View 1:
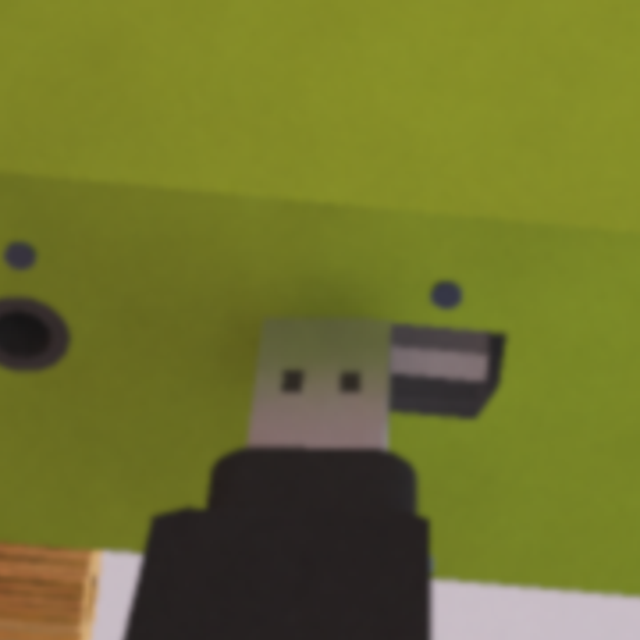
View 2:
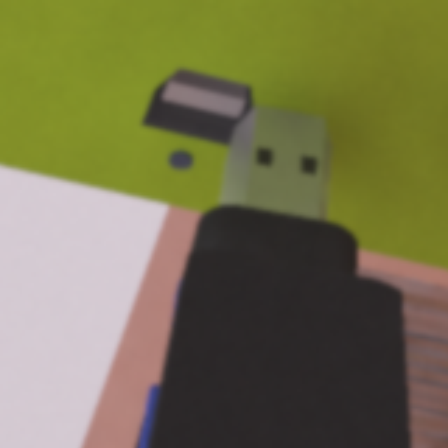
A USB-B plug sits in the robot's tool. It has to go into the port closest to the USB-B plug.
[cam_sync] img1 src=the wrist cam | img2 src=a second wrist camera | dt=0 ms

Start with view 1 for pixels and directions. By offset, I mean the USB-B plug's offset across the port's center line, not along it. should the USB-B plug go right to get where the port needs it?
yes
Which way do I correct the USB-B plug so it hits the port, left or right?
right
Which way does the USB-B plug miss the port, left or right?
left
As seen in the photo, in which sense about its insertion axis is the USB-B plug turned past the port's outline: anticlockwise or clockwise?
anticlockwise
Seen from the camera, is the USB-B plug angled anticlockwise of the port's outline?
Yes
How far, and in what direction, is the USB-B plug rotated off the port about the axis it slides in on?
5 degrees counterclockwise
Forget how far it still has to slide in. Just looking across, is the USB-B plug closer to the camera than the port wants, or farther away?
closer
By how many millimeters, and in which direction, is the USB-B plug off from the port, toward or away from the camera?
1.1 mm toward the camera
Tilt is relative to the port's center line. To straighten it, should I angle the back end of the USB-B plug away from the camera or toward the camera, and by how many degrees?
Toward the camera, 4 degrees
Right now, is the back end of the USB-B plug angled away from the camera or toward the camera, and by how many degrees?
Away from the camera, 4 degrees
